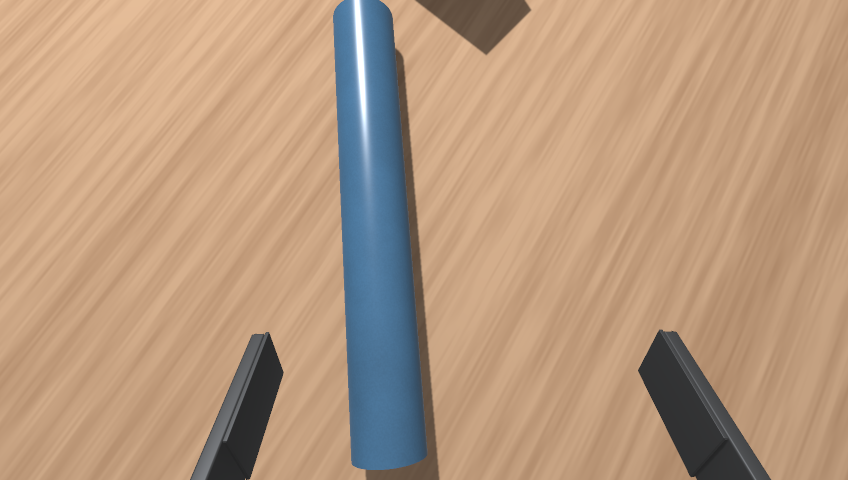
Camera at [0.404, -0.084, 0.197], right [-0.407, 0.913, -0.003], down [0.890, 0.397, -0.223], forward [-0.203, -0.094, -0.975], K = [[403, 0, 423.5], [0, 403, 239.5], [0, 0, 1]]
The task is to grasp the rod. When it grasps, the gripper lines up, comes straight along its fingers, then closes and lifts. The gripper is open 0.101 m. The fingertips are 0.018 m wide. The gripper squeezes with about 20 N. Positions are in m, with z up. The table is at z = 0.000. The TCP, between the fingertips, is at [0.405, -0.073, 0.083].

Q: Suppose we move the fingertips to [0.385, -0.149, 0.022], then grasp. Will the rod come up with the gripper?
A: Yes.

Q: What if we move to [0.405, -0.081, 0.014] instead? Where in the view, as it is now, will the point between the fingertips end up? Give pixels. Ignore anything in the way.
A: [429, 335]

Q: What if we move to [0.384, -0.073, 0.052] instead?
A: [476, 292]
